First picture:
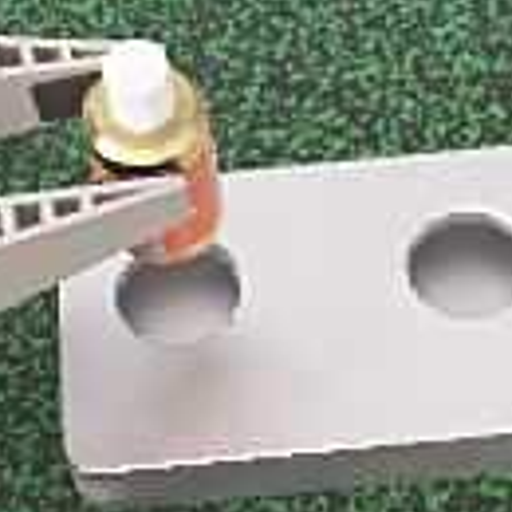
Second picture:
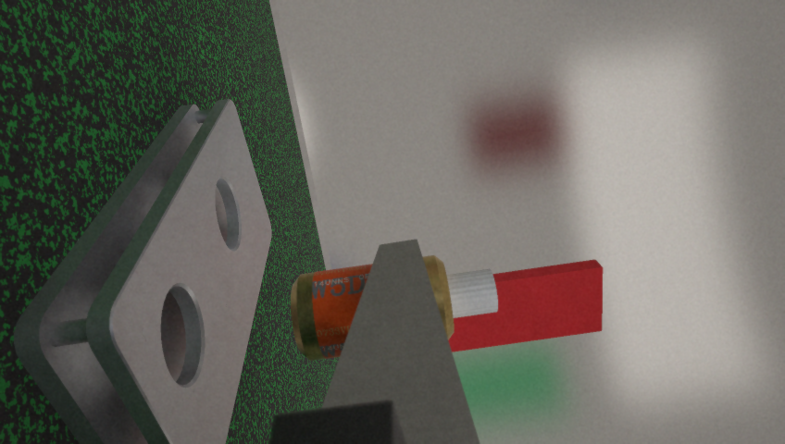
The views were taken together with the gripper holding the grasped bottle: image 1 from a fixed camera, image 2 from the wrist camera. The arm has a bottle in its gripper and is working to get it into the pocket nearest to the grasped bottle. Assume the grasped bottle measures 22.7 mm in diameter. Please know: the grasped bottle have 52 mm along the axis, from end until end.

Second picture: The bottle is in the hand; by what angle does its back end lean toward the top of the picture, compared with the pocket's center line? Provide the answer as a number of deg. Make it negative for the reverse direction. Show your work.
Leading end at [299, 317]
50 mm back along its center line: [487, 291]
If it were straight, that would be at [487, 291]
The difference has a component of 0.0 px toward the top of the picture
At about 3.85 px/mm, that's 0.0 / 3.85 = 0.0 mm
Its back end leans asin(0.0 / 50) = 0° that way
Answer: 0
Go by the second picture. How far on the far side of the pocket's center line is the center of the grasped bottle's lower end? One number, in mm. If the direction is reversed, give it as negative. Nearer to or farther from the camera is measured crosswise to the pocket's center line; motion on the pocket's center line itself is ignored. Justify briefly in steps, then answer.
The second picture: leading end at [299, 317], pocket at [184, 334]
The first picture: leading end at [167, 218], pocket at [178, 289]
Let g be the gap along the axis, d the offset away from the second picture's camera, and s the offset downward in the second picture
s ≈ 0.0 mm
In the second picture it looks 28.3 mm out along the axis: 0.92 g + 0.39 d = 28.3
In the first picture it looks 14.1 mm out along the axis: 0.5 g - 0.65 d - 0.57 s = 14.1
Solving: g = 30.1 mm, d = 1.5 mm
Answer: 1.5
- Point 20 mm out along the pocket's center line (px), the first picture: [167, 241]
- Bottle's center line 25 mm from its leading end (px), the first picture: [152, 149]
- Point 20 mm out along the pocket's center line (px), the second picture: [259, 323]
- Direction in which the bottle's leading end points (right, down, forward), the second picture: [-0.99, 0.14, 0.01]
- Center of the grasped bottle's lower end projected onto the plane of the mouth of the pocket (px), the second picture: [186, 333]
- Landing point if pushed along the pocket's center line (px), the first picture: [183, 292]
